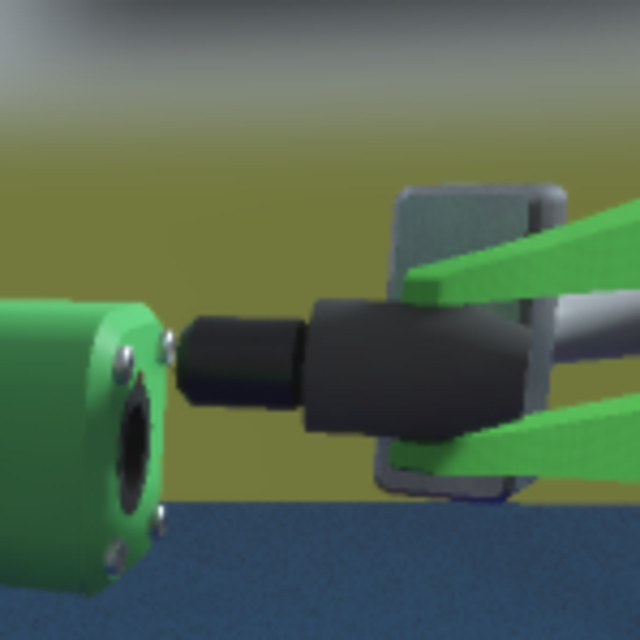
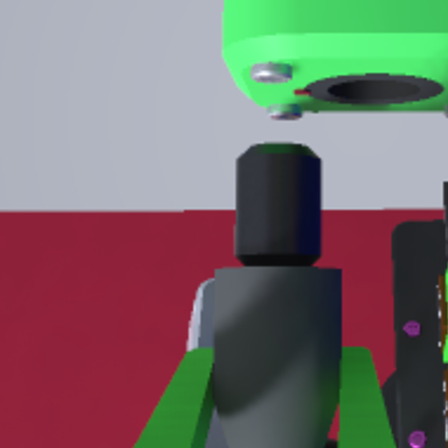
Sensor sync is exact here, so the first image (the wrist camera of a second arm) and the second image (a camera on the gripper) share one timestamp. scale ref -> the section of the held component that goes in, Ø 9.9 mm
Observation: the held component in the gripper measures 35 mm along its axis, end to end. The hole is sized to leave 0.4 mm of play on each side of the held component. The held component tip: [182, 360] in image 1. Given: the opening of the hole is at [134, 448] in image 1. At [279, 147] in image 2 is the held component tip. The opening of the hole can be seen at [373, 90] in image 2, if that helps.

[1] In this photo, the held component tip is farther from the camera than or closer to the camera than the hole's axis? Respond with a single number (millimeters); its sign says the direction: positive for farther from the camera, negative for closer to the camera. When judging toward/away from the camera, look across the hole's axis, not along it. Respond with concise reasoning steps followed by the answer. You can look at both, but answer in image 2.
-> Image 2: tip at [279, 147], hole at [373, 90]
Image 1: tip at [182, 360], hole at [134, 448]
Let g be the gap along the axis, d the offset away from image 2's camera, and s the offset to the right in image 2
s ≈ -10.8 mm
In image 2 it looks 6.6 mm out along the axis: 0.98 g + 0.22 d + 0.01 s = 6.6
In image 1 it looks 4.4 mm out along the axis: 0.97 g - 0.23 d + 0.03 s = 4.4
Solving: g = 5.9 mm, d = 4.3 mm
Answer: 4.3
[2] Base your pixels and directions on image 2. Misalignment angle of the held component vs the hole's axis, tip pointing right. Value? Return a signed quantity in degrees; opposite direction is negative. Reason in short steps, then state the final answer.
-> Tip at [279, 147]
30 mm back along its center line: [277, 416]
If it were straight, that would be at [277, 416]
The difference has a component of 0.0 px left
At about 9.1 px/mm, that's 0.0 / 9.1 = 0.0 mm
Its tail end leans asin(0.0 / 30) = 0° that way
Answer: 0
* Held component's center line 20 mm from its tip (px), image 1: [372, 368]
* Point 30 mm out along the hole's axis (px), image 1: [408, 467]
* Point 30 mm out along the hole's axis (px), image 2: [376, 362]
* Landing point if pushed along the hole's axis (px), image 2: [280, 98]
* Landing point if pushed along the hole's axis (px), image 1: [129, 358]
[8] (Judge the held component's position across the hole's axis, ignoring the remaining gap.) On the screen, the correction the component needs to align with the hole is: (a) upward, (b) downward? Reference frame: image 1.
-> (b) downward
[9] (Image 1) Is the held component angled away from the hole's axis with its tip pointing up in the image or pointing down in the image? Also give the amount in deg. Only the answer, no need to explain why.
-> 0 degrees
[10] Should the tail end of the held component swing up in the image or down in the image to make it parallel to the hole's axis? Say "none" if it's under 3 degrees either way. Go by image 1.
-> none
